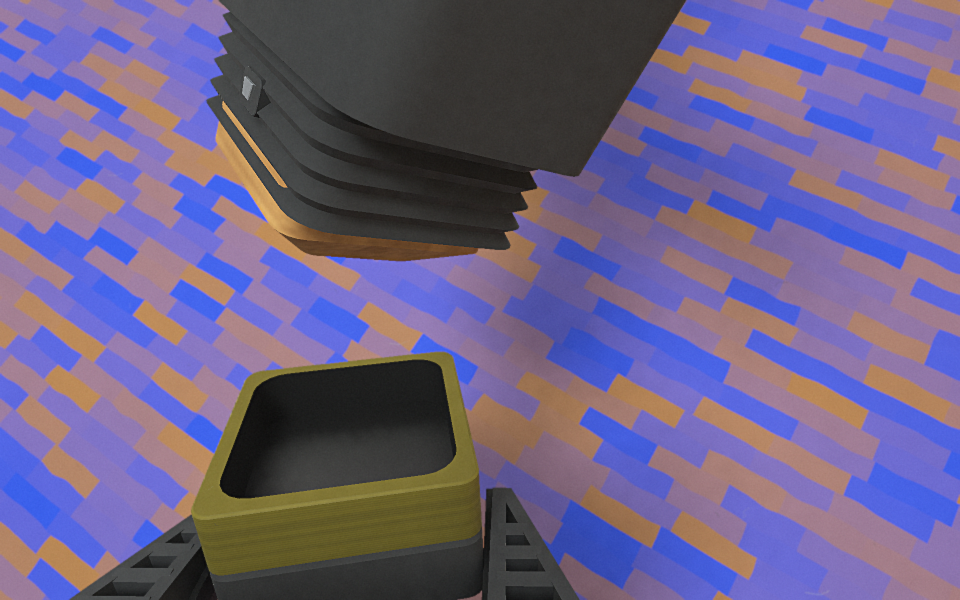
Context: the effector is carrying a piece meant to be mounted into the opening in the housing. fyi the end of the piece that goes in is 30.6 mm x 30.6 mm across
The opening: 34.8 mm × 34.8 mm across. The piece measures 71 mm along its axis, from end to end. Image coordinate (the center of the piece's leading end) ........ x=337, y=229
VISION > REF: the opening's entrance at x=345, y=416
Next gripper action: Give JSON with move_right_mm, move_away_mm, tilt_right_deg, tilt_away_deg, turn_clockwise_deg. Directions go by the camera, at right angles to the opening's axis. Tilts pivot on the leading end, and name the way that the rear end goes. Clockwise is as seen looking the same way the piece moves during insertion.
{"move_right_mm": -3.0, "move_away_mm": 0.4, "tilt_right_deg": -23, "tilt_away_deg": 10, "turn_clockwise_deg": 27}

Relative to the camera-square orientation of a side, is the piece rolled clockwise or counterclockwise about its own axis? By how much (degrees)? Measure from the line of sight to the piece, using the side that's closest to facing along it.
Counterclockwise, 29 degrees

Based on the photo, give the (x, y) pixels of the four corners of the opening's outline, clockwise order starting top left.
x=259, y=376, x=439, y=356, x=460, y=470, x=210, y=503

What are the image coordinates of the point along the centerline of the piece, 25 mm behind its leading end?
x=390, y=60

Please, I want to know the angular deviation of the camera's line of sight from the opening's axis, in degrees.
57 degrees

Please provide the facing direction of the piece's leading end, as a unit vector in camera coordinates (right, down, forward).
[-0.38, 0.83, 0.41]

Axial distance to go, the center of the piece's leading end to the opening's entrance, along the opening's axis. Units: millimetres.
32.5 mm

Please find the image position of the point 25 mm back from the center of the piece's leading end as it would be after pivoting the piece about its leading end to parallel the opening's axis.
x=310, y=45

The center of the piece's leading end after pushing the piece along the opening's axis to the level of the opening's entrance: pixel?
x=364, y=414
